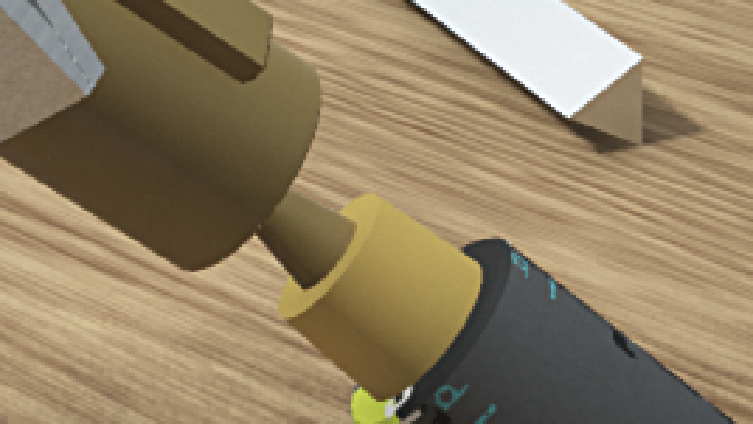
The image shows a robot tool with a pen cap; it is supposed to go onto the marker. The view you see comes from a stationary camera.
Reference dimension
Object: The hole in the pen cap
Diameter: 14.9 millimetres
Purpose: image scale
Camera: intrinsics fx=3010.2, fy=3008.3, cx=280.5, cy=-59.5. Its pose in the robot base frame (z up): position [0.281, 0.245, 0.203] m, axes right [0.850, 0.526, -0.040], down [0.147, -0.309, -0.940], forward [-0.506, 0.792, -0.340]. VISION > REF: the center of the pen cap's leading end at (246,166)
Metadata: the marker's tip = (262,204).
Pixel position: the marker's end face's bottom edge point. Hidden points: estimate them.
(246,224)
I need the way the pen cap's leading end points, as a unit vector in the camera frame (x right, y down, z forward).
[0.77, 0.52, 0.37]
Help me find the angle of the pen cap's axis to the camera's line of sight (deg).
67°
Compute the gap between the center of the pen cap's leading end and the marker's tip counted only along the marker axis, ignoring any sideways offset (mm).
3 mm
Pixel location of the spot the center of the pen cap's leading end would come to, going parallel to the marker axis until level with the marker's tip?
(276,190)
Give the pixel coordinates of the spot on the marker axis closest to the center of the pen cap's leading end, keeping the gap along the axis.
(232,180)
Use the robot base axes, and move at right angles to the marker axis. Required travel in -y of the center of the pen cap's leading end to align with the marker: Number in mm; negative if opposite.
0
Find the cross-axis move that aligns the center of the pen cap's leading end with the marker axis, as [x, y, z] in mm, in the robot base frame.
[-1.1, -0.3, -1.2]
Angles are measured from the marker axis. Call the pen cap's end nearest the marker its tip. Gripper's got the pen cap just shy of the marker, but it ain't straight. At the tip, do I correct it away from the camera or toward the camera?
Toward
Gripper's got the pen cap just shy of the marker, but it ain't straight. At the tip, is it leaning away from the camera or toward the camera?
Away
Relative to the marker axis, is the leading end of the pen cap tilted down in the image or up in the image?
Up
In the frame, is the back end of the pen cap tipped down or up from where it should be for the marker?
down
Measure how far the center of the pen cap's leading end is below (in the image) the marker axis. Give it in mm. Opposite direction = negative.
-1
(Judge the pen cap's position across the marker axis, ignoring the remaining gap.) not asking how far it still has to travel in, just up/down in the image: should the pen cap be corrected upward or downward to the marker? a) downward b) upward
a
